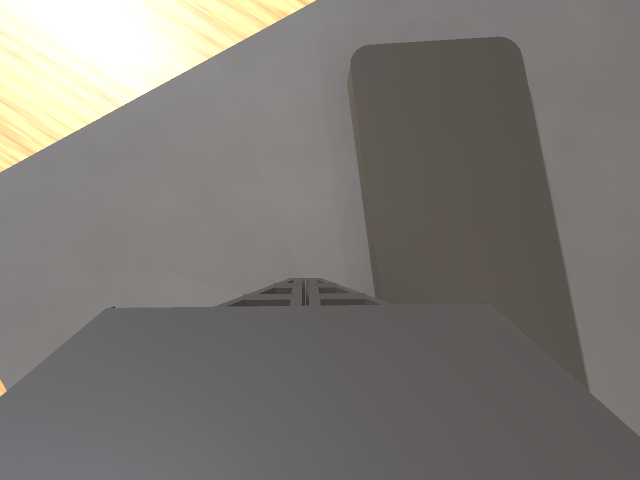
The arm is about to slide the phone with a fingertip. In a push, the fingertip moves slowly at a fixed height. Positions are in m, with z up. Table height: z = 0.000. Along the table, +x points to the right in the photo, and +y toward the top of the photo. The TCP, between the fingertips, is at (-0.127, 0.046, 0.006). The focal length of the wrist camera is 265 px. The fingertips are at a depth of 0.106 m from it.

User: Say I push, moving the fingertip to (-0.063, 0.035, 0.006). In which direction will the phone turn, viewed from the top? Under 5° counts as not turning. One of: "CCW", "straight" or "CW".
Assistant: CCW

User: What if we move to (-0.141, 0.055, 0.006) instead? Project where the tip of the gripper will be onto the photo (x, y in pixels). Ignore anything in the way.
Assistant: (272, 274)

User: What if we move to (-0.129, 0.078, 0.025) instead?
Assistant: (302, 208)
